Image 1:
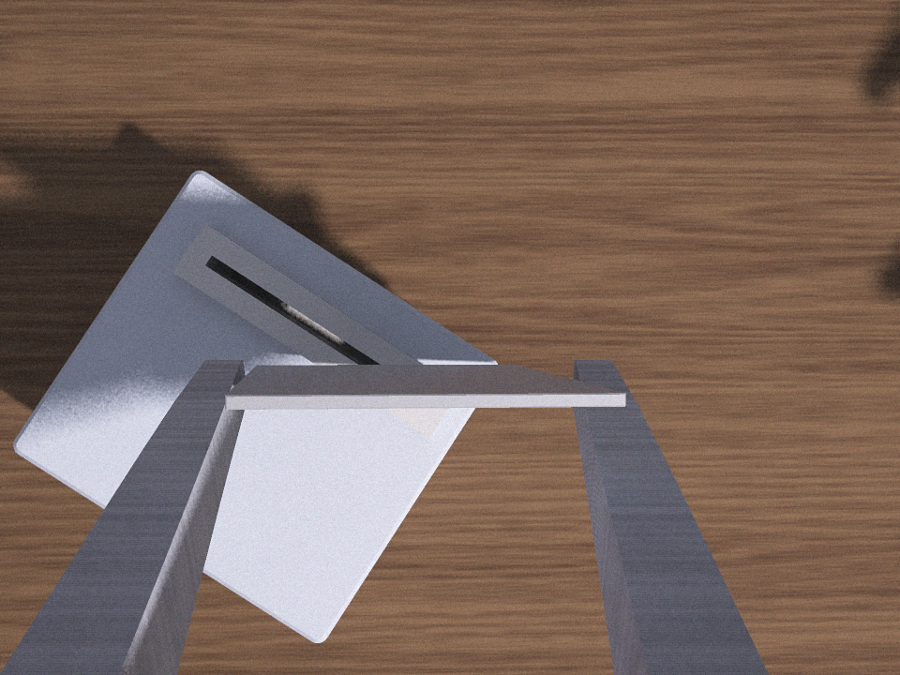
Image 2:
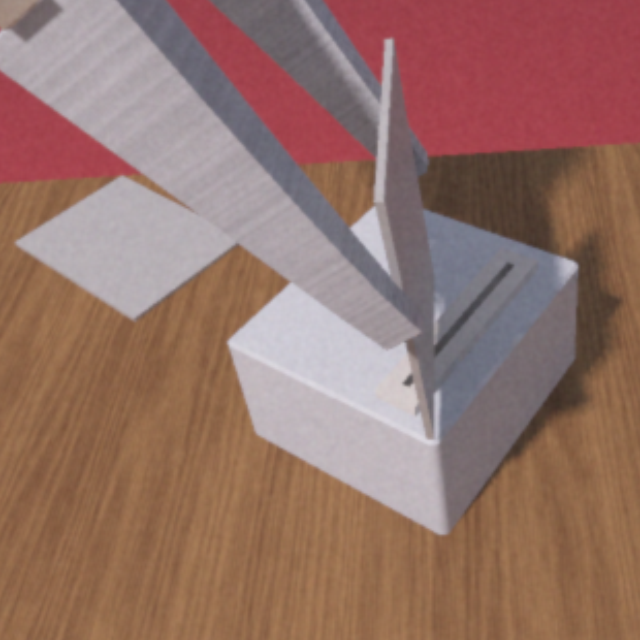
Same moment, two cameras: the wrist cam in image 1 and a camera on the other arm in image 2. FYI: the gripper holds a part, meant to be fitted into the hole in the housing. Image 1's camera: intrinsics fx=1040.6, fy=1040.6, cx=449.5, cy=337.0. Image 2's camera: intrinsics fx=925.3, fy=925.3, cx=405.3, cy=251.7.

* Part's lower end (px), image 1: (388, 369)
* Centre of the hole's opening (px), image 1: (317, 331)
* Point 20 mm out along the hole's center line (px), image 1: (309, 328)
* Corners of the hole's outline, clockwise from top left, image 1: (211, 255), (429, 396), (422, 406), (205, 265)
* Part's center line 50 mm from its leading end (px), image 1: (409, 384)
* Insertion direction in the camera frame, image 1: [-0.05, 0.02, 1.00]
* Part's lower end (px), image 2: (430, 352)
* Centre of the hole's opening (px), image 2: (461, 320)
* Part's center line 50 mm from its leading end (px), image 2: (406, 222)
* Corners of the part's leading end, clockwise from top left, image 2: (427, 278), (434, 278), (434, 438), (426, 438)
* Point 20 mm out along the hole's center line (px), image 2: (457, 269)
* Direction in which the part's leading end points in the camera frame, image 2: [0.14, 0.70, 0.70]
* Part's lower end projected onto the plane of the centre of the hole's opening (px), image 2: (431, 362)
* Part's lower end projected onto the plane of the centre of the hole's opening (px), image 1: (388, 369)
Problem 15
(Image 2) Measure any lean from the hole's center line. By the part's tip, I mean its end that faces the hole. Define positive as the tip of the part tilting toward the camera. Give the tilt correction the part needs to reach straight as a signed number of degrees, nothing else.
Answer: 5
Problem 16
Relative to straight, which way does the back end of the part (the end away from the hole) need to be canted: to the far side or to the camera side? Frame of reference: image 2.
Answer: Far side
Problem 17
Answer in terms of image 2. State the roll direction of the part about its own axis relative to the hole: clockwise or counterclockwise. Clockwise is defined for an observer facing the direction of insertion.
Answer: Counterclockwise
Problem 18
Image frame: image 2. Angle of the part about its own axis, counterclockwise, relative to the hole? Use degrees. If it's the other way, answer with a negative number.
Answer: 33
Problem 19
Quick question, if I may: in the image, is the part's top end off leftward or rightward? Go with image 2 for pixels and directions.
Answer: It is off 3° leftward.
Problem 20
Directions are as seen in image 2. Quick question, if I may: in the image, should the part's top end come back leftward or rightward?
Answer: It should come back 3° rightward.
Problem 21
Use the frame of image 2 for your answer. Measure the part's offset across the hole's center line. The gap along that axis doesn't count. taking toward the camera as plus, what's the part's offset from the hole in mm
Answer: +15 mm
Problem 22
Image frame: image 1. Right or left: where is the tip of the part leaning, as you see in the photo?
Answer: left
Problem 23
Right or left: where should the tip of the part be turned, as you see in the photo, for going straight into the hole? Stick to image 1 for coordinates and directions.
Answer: right
